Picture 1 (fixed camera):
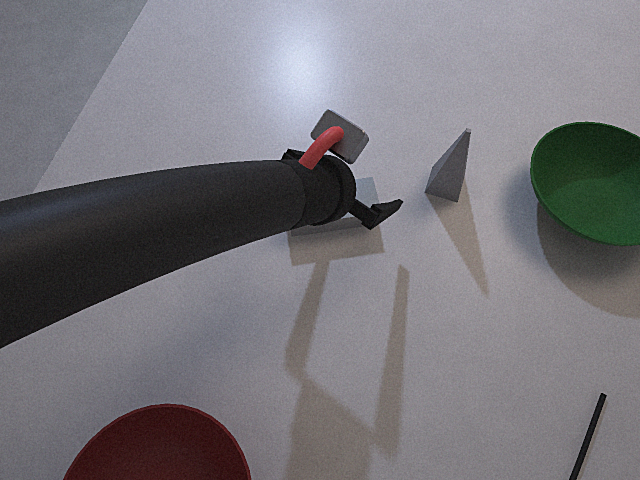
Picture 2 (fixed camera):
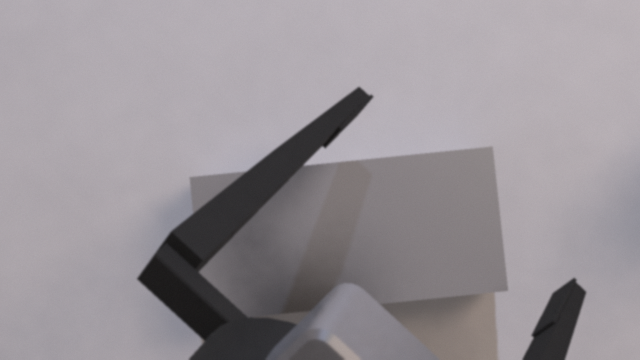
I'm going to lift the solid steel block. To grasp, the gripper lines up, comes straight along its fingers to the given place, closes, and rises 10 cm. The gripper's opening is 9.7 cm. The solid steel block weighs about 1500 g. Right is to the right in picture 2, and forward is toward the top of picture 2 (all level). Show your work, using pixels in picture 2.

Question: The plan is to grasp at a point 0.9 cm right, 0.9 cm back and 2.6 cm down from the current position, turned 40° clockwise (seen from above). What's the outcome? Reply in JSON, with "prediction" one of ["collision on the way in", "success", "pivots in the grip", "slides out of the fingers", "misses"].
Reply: Open fingertips: [460, 96] and [495, 342]
Their height above the table: 2.0 cm
Way in: clear.
The fingers overlap it by 2.0 cm from their tips.
Width at the pads: 5.5 cm
Once gripped, the pads press on it head-on.
Weight: about 1500 g
Center of mass: [347, 232]
That's more twist than the pads can resist.
Answer: {"prediction": "pivots in the grip"}
